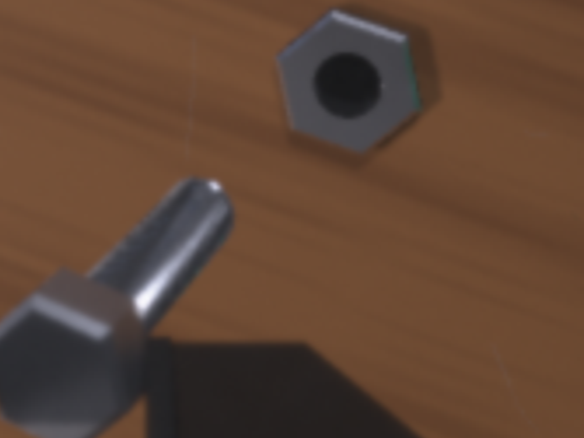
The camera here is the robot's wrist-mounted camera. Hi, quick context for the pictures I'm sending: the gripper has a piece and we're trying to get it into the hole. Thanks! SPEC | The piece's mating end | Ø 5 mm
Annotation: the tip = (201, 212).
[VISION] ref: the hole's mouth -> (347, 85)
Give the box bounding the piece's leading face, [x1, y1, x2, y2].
[167, 176, 235, 247]
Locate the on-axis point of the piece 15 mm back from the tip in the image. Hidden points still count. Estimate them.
(117, 305)
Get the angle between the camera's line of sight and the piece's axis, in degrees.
28.6
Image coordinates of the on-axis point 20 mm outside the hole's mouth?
(331, 175)
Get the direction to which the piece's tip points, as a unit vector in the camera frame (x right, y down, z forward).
[0.36, -0.15, 0.92]
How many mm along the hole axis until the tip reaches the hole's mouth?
25 mm
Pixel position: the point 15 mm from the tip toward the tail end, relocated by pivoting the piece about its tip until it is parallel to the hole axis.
(165, 311)
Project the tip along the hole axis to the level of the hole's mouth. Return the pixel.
(243, 94)
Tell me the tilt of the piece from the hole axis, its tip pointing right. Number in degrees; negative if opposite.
10.7
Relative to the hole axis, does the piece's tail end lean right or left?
Left
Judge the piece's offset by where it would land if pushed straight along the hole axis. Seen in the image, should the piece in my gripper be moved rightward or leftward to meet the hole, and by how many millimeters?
Rightward, 8 mm
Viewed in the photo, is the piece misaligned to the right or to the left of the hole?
Left
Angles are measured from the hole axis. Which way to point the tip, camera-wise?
Away from the camera.
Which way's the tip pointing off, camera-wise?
Toward the camera.
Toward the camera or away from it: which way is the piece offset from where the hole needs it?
Away
